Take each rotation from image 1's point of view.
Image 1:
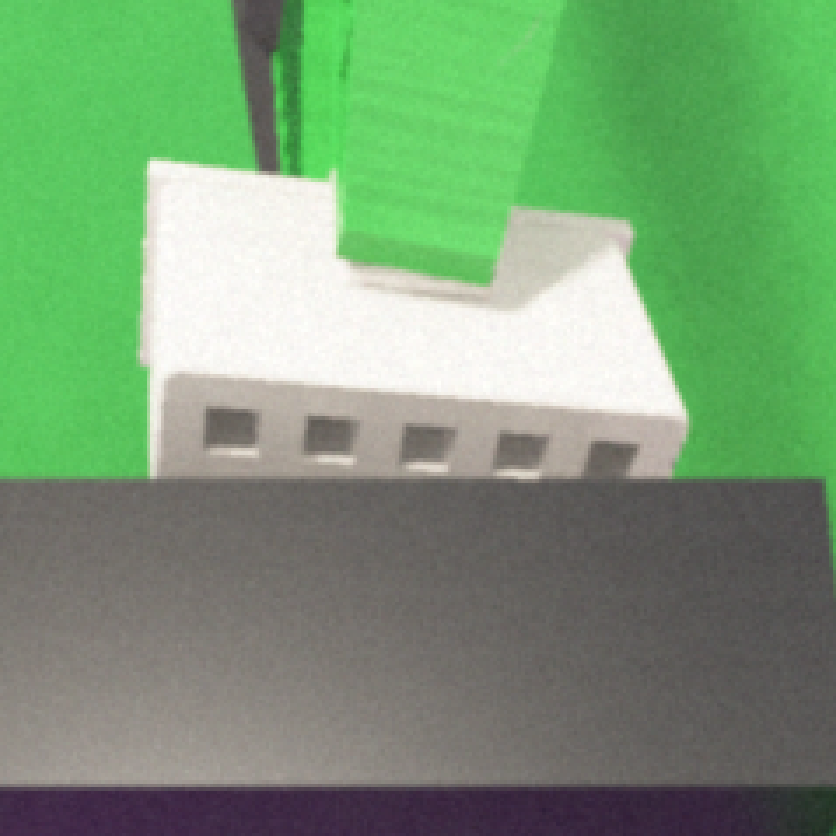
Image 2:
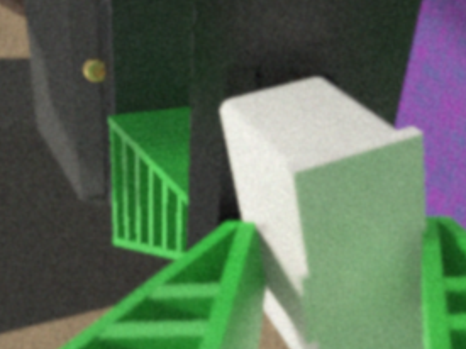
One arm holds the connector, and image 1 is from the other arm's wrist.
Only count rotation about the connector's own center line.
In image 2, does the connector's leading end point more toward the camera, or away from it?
Away
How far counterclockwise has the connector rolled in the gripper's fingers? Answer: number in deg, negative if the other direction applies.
-2
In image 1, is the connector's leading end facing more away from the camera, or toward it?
Toward
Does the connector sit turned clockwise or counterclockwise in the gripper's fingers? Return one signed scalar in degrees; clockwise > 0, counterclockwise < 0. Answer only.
2
